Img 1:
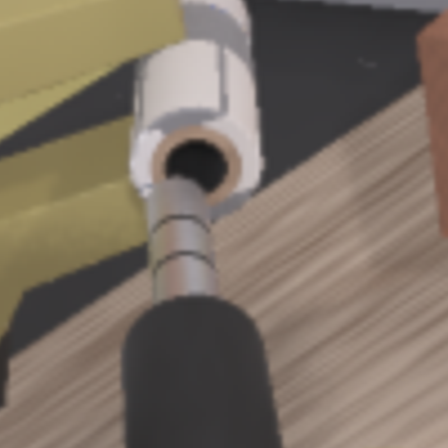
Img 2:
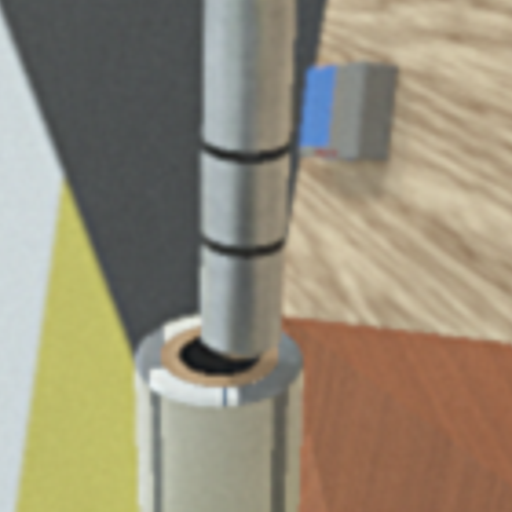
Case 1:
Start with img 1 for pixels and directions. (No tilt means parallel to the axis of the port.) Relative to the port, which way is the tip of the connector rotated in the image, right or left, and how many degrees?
Left, 3 degrees

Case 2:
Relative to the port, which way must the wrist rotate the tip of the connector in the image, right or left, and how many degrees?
Right, 3 degrees

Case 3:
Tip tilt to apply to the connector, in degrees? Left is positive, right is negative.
-3°

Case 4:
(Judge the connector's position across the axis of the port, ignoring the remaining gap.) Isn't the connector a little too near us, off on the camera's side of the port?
No

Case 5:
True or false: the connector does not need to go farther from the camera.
True

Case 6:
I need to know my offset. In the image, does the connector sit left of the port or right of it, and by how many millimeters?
Left of it, 2.1 mm

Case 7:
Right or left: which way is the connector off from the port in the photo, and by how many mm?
Left, 2.1 mm
